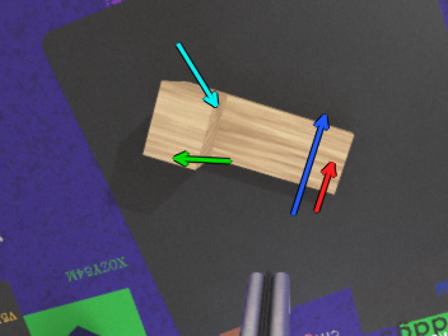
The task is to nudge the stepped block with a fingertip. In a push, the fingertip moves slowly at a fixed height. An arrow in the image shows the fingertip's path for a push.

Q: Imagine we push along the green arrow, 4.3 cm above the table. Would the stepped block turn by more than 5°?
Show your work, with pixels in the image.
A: The push goes from (229, 161) to (175, 158).
In the image, it goes mostly left.
The center of mass is at (232, 132). Projected to the push's height, it's at (227, 135).
The push's line passes below the center of mass.
Pushing left, below the center of mass, turns it clockwise.
Answer: Yes.
